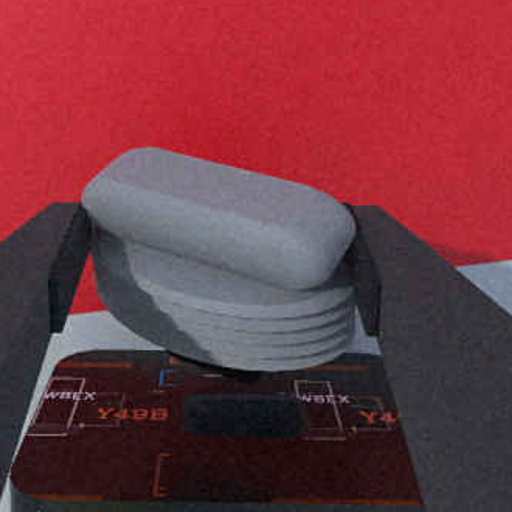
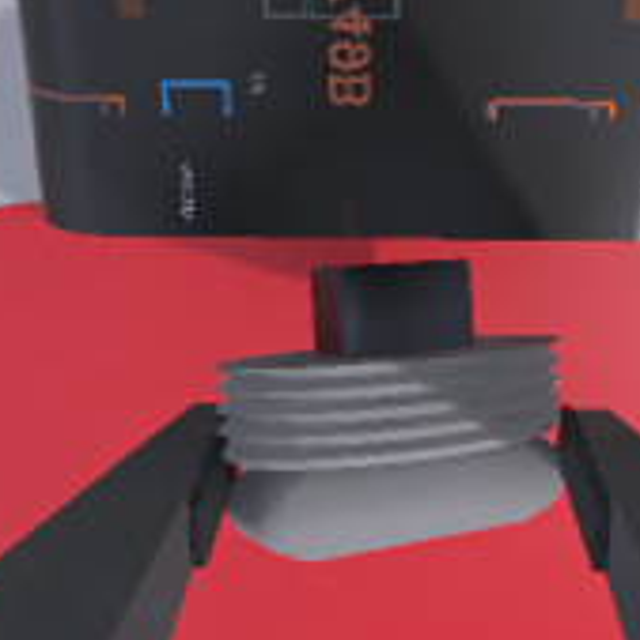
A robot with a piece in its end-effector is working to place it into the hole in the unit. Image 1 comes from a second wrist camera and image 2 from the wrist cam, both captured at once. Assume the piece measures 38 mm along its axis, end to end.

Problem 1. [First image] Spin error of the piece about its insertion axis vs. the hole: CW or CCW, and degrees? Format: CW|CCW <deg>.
CW 29

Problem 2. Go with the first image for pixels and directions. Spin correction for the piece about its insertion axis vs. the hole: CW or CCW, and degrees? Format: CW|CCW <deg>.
CCW 29

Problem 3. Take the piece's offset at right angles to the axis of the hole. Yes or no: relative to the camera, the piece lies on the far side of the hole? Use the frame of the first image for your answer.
No

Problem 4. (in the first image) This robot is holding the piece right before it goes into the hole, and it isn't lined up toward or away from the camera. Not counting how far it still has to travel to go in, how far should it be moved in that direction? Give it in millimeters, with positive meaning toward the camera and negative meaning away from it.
-1.8 mm

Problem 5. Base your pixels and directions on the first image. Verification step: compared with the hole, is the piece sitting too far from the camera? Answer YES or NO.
NO

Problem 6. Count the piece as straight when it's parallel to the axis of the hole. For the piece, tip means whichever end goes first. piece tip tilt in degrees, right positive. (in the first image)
3

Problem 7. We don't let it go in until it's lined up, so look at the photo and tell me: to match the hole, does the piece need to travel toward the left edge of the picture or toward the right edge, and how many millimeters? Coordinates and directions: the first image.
Toward the right edge, 4.4 mm

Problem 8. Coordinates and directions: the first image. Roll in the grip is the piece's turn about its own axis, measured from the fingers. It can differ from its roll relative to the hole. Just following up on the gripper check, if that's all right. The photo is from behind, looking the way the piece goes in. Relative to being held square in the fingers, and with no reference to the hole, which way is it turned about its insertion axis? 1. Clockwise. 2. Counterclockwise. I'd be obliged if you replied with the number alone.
1

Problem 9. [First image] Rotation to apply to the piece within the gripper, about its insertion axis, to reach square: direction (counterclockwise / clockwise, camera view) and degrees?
counterclockwise, 28°

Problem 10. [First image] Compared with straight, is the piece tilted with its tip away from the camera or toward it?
It's tilted with its tip away from the camera.

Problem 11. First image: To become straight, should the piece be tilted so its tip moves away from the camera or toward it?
It should be tilted so its tip moves toward the camera.
